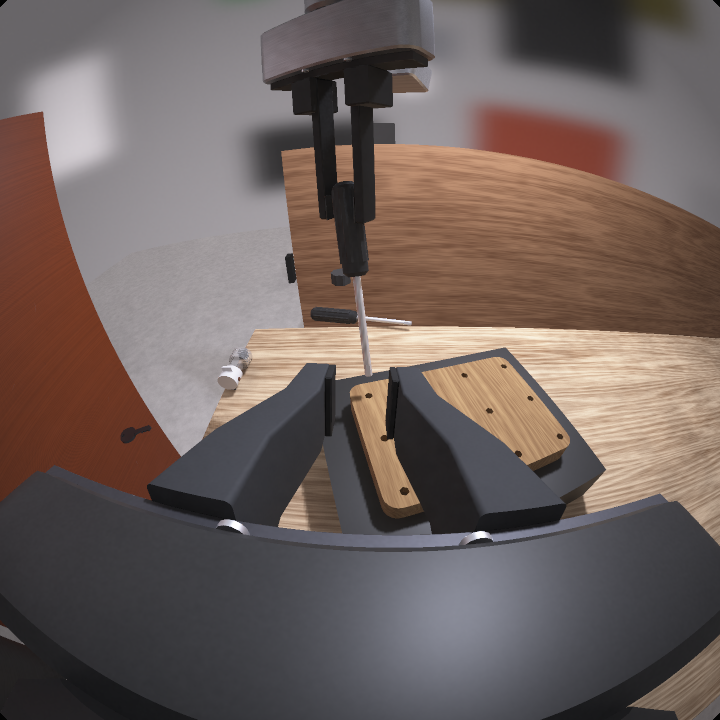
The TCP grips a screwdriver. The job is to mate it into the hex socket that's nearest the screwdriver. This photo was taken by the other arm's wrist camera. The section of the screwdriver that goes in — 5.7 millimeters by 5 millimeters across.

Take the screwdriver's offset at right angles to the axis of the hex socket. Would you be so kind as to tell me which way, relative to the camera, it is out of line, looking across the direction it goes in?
Away from the camera
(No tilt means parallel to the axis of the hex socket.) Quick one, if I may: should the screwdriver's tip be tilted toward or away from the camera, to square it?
Away
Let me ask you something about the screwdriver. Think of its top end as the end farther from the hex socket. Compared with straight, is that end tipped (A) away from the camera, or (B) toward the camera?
A
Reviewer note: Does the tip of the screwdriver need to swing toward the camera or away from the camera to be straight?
The tip needs to swing 20° away from the camera.
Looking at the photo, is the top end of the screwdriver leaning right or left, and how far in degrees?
Left, 5°
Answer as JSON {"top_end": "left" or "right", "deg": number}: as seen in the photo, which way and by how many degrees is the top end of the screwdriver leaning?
{"top_end": "left", "deg": 5}
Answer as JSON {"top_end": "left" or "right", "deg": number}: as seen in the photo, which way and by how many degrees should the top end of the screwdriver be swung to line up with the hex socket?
{"top_end": "right", "deg": 5}
